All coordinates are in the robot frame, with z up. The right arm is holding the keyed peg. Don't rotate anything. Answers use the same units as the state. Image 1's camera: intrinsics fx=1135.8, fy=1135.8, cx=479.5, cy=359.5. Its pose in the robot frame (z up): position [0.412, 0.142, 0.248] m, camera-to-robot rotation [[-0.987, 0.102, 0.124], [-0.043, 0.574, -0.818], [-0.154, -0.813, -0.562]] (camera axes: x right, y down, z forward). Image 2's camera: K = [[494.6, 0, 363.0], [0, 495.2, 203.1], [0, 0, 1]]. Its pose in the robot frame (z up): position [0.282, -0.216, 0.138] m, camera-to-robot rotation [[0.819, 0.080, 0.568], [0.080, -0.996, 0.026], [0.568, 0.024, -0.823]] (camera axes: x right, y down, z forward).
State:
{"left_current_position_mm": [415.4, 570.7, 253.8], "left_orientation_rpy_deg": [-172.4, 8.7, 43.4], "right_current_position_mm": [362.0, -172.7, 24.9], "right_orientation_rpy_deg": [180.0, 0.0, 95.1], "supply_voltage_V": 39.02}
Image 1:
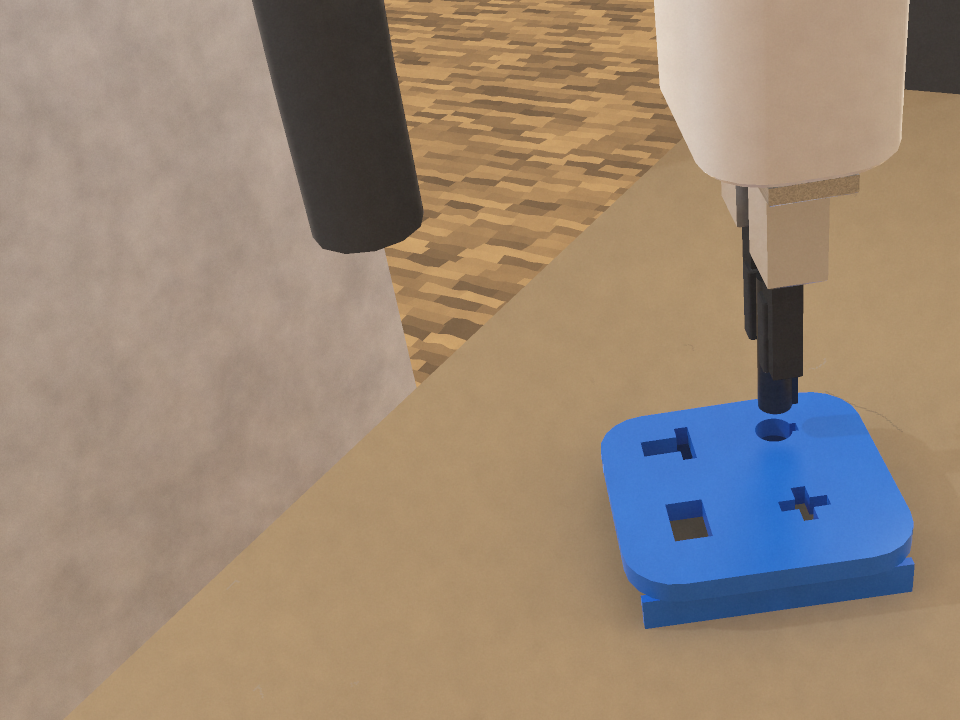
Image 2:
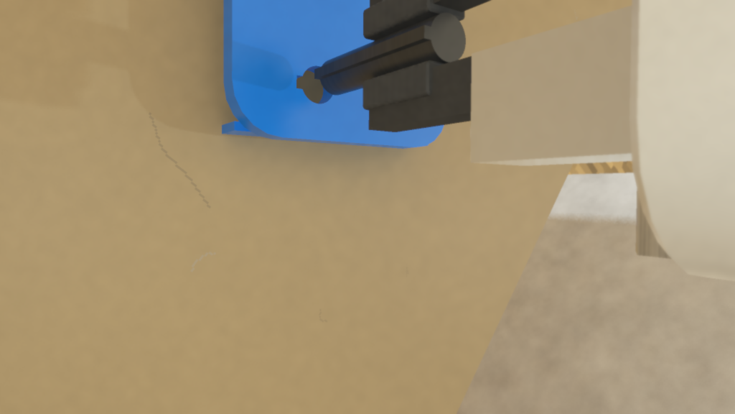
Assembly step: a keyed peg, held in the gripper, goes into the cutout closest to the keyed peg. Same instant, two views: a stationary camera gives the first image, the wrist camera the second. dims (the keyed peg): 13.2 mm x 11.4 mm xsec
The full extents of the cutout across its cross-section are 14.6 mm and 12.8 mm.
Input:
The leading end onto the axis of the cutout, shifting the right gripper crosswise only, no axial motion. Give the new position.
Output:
[362.4, -173.0, 24.9]

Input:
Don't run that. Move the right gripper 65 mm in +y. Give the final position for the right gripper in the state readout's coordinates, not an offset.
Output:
[362.0, -107.7, 24.9]

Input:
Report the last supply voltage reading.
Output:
39.02 V
